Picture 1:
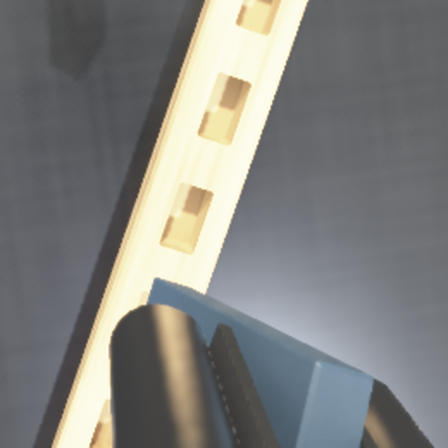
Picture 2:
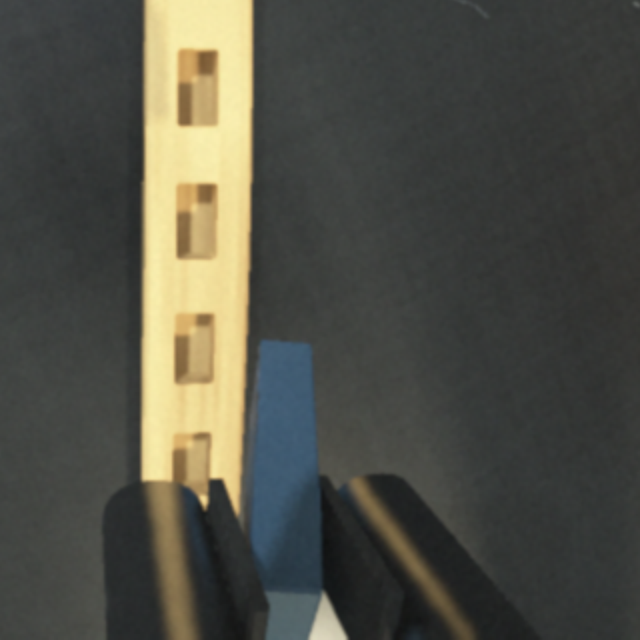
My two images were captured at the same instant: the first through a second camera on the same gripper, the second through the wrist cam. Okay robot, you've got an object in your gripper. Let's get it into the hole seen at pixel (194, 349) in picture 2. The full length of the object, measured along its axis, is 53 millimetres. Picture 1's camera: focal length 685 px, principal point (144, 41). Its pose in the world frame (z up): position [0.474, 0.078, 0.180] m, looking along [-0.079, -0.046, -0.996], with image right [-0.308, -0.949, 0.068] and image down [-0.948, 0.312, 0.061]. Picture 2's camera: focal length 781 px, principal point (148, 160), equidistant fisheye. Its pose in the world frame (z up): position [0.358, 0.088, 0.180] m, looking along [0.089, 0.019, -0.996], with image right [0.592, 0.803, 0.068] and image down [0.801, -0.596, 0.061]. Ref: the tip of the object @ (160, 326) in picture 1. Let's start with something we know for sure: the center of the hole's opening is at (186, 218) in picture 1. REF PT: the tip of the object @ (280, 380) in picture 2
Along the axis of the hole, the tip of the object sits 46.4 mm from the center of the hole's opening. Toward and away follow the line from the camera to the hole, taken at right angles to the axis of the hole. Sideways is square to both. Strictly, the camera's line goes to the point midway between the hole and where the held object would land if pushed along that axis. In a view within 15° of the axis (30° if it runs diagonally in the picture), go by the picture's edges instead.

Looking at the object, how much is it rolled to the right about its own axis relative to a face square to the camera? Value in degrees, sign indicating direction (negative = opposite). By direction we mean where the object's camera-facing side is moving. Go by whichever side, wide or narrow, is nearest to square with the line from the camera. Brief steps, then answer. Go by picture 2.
Across its tip, its midline runs from (258, 378) to (302, 382)
Square to the camera, that would run from (257, 381) to (302, 380)
So it's rolled about 7° to the right
Final answer: 7
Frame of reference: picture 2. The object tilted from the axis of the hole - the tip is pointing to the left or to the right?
right
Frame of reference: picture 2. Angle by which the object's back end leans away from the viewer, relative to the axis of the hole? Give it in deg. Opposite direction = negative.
8
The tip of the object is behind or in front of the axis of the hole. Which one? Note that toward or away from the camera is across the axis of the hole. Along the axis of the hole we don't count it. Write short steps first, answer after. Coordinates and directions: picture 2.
Picture 2: tip at (280, 380), hole at (194, 349)
Picture 1: tip at (160, 326), hole at (186, 218)
Let g be the gap along the axis, d the offset away from picture 2's camera, and s the offset to the right in picture 2
s ≈ 11.6 mm
In picture 2 it looks 10.9 mm out along the axis: 0.32 g + 0.94 d - 0.09 s = 10.9
In picture 1 it looks 16.1 mm out along the axis: 0.33 g - 0.92 d - 0.2 s = 16.1
Solving: g = 46.8 mm, d = -3.2 mm
Final answer: in front
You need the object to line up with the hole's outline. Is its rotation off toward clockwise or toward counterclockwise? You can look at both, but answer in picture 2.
It's off toward clockwise.
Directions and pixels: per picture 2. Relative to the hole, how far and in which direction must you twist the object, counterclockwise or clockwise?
Twist it 2° counterclockwise.
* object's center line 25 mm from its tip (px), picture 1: (221, 368)
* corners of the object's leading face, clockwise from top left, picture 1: (154, 278), (190, 289), (166, 374), (129, 364)
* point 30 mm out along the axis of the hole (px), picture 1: (204, 264)
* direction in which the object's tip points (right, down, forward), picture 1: [-0.35, 0.13, 0.93]
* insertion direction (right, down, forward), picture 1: [-0.07, -0.06, 1.00]
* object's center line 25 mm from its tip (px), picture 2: (279, 478)
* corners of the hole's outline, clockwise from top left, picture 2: (174, 313), (215, 312), (213, 383), (173, 384)
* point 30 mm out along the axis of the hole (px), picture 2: (214, 395)
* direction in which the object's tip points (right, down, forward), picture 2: [0.15, -0.33, 0.93]
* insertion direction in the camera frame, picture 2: [-0.07, -0.06, 1.00]
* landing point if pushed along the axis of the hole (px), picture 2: (233, 313)
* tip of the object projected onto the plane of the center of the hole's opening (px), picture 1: (143, 239)
